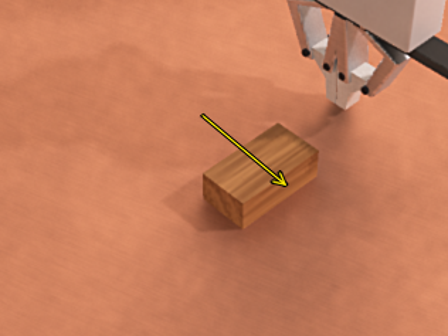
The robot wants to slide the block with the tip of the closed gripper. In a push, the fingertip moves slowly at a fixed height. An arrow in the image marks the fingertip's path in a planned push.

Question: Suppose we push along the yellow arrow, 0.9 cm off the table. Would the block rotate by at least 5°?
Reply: Yes
